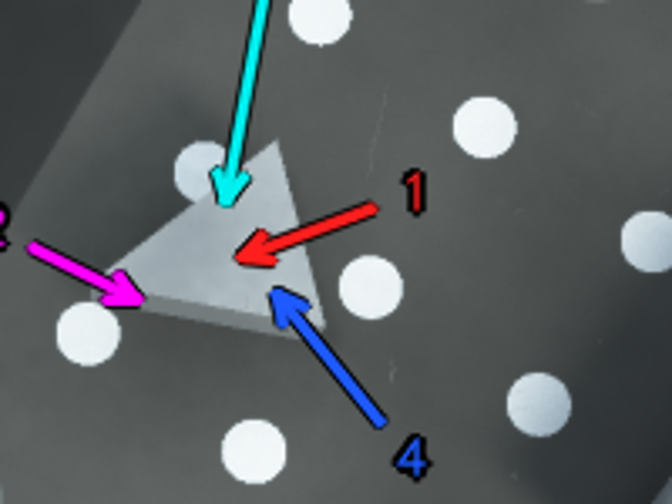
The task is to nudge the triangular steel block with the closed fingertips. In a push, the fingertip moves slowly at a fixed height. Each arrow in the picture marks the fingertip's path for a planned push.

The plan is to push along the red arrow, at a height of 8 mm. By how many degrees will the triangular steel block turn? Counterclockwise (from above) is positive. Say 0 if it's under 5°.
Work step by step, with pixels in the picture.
The push goes from (371, 208) to (242, 257).
In the picture, it goes mostly left.
The center of mass is at (227, 259).
The push's line passes through the center of mass.
Pushing left, through the center of mass, slides it with almost no turn.
Answer: 0
